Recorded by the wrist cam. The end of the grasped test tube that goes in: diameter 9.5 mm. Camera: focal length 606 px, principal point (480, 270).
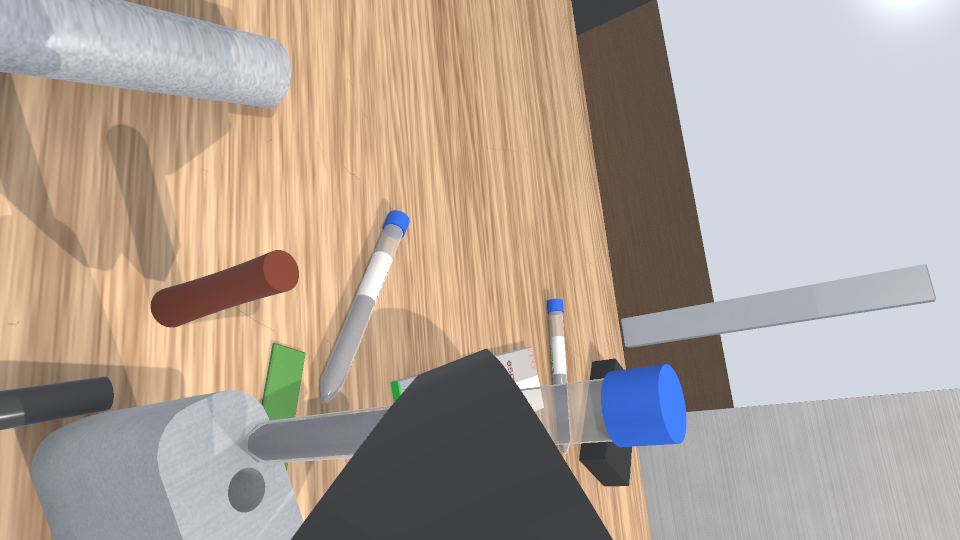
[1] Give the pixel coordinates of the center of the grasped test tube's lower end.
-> (243, 444)
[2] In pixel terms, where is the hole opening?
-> (247, 489)
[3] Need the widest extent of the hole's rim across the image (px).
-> 46 px
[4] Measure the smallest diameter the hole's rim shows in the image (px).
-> 36 px
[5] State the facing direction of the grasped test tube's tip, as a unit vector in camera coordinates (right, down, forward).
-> [-0.81, 0.21, 0.54]
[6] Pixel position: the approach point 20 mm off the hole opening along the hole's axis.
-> (302, 488)
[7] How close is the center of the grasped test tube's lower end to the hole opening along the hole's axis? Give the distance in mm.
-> 1.0 mm
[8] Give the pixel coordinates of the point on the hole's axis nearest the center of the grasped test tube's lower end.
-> (249, 489)
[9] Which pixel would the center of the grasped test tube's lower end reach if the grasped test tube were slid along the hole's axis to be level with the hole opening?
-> (240, 444)
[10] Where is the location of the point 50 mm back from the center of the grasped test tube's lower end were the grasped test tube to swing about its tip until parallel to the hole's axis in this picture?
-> (399, 429)
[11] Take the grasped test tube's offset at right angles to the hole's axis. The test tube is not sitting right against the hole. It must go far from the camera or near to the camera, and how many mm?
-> Far from the camera, by 2.3 mm.
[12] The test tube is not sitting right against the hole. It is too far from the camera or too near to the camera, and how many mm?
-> Too near to the camera, by 2.3 mm.
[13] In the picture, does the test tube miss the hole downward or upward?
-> It misses upward in the picture.
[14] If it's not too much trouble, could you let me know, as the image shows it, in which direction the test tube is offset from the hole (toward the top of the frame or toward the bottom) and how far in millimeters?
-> Toward the top of the frame, 10.4 mm
